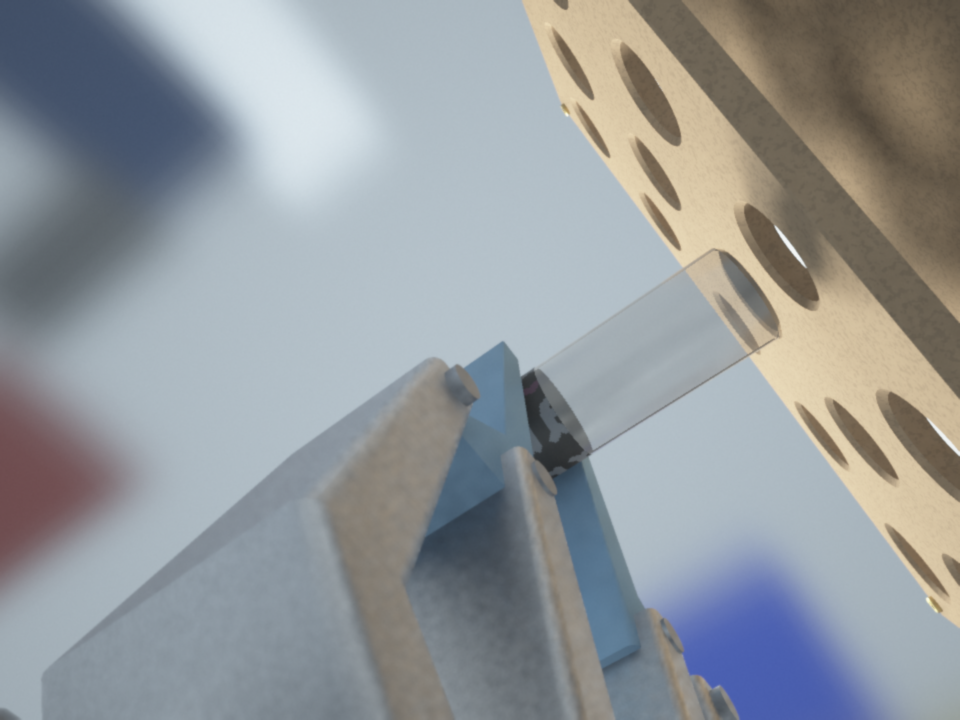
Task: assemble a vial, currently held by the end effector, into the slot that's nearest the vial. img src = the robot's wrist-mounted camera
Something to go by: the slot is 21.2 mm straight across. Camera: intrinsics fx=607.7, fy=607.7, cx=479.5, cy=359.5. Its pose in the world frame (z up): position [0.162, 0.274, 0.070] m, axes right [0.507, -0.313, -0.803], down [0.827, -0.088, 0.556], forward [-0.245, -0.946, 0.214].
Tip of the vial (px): (748, 290)
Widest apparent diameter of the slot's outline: 120 px
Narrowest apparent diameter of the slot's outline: 32 px
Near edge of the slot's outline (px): (789, 246)
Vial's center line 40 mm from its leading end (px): (559, 412)
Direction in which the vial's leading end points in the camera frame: [0.80, -0.56, -0.21]
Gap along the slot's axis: 7.2 mm
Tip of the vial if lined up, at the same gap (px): (738, 279)
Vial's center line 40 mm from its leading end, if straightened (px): (559, 412)
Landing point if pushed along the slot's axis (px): (786, 266)
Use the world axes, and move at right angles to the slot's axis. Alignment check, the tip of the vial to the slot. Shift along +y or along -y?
-y
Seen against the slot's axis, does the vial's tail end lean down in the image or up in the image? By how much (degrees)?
0°
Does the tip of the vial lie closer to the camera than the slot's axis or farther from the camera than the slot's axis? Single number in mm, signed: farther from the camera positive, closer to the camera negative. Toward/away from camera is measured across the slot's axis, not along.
-2.2
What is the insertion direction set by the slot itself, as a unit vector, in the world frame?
[0.00, 0.00, -1.00]
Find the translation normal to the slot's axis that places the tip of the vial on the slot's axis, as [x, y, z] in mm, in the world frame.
[-2.8, -1.8, 0.0]
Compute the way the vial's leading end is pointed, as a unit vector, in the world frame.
[0.00, 0.00, -1.00]
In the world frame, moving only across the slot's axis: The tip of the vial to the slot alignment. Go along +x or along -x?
-x
